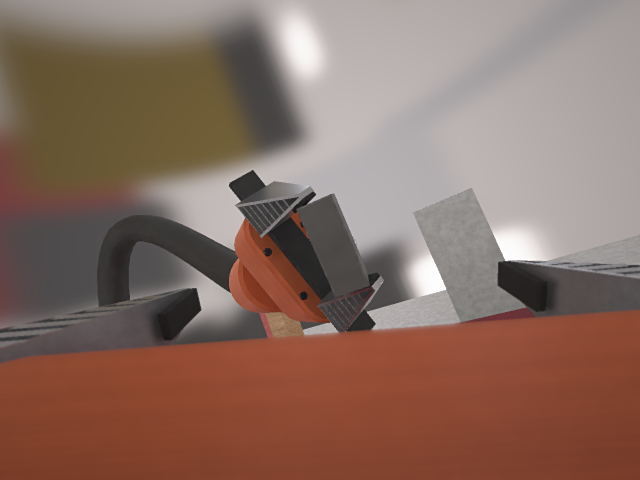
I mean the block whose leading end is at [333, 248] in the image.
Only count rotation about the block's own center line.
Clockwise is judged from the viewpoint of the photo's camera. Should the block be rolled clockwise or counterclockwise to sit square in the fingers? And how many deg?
Counterclockwise, 15 degrees
